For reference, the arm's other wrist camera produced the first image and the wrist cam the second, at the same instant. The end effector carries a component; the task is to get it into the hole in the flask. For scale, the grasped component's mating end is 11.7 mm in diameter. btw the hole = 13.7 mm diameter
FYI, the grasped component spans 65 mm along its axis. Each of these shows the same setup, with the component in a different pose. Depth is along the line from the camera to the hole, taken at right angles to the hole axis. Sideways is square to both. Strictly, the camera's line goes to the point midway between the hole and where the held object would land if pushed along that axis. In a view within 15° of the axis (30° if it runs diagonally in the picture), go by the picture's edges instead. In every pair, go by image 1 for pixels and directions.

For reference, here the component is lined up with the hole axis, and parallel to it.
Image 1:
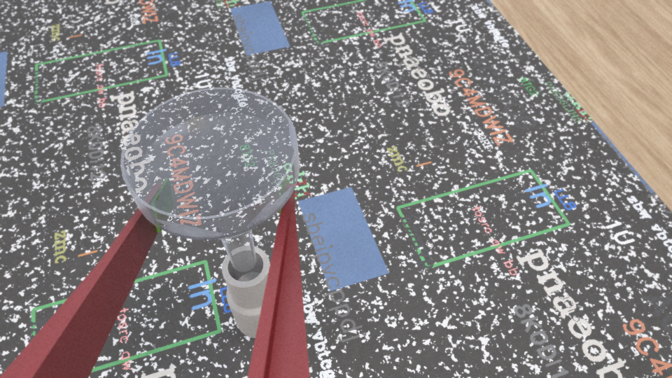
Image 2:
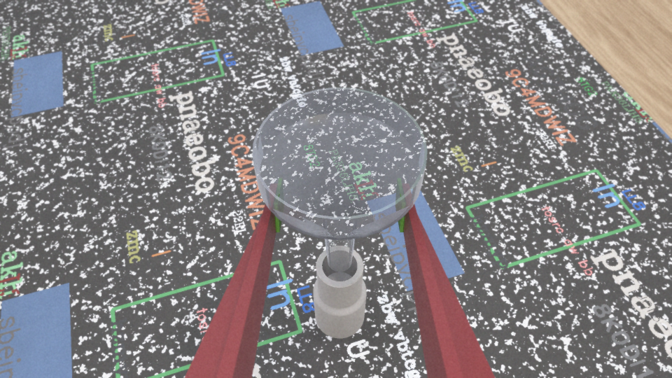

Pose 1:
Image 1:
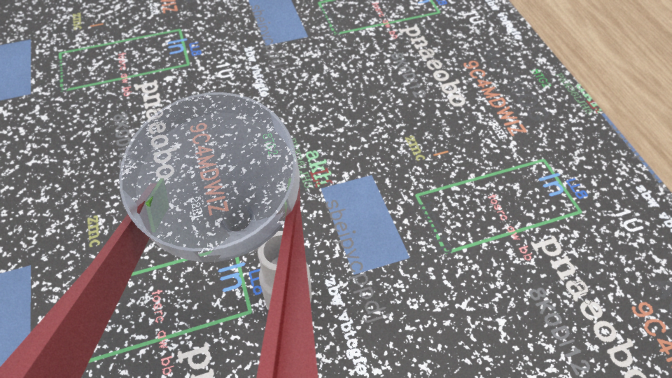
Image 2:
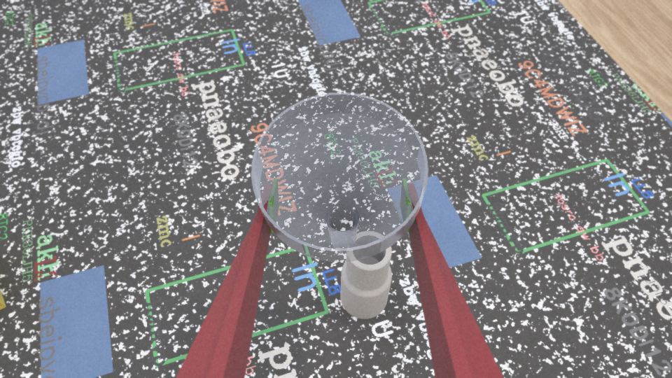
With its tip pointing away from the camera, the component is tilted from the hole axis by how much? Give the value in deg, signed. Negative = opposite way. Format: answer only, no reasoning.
10
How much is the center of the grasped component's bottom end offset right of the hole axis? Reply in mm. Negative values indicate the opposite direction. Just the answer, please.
-10.7
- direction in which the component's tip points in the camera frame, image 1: [0.03, 0.40, 0.92]
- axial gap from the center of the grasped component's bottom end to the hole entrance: 9.9 mm

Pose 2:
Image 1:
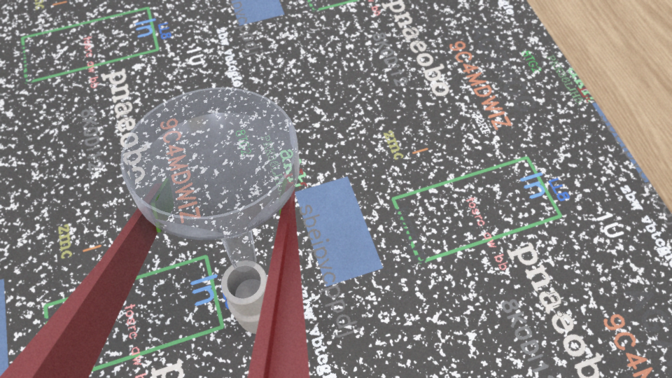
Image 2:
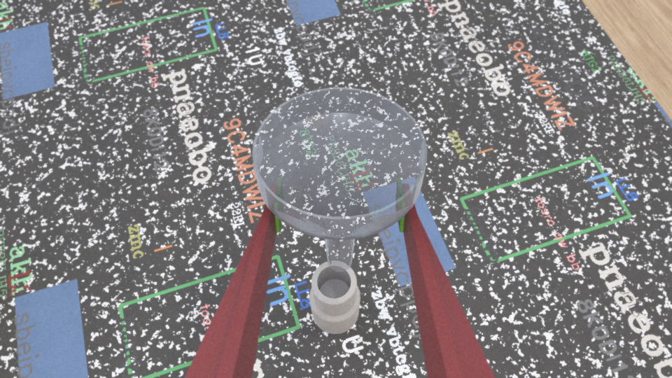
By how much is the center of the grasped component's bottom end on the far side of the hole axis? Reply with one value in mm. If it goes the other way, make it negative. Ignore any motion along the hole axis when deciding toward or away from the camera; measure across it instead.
1.8
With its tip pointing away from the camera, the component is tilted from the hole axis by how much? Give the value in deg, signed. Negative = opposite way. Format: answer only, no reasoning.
-8
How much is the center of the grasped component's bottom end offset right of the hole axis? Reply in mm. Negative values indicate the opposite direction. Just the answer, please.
3.9
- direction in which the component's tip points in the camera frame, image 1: [0.00, 0.59, 0.81]
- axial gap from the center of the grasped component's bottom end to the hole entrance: 15.1 mm
